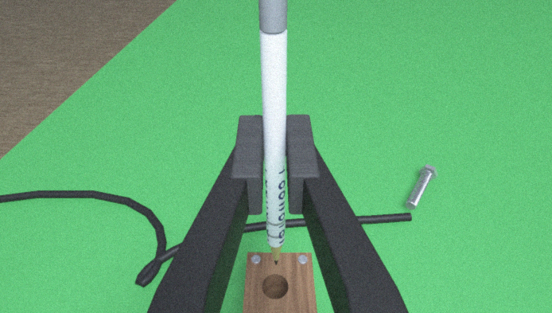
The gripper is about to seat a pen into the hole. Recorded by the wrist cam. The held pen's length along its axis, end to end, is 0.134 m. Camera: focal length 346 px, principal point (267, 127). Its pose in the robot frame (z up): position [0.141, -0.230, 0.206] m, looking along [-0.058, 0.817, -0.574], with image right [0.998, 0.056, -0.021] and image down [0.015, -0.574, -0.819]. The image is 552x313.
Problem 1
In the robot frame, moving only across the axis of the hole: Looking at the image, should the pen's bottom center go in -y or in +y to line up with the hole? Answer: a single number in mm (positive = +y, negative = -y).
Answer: -1
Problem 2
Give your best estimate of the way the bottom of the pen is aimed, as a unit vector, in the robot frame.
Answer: [0.00, 0.00, -1.00]
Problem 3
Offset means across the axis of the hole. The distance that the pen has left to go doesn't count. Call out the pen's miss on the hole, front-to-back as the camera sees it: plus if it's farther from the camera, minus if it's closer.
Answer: +1 mm
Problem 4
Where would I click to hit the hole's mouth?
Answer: (275, 286)
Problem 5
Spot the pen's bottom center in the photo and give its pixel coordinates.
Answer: (276, 264)
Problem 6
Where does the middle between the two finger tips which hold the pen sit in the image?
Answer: (274, 132)
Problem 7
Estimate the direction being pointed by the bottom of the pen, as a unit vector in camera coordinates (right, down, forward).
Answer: [0.02, 0.82, 0.57]
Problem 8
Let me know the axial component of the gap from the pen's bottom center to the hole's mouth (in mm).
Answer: 18
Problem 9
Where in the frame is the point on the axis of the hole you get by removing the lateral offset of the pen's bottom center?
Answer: (274, 266)
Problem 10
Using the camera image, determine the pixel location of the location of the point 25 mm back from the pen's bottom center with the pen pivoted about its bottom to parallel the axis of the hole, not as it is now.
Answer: (275, 232)
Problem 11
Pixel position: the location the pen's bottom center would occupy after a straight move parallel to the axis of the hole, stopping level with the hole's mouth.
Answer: (276, 283)
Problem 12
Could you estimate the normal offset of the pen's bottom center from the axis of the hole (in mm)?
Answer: 2
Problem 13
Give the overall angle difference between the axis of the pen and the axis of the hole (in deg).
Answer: 0
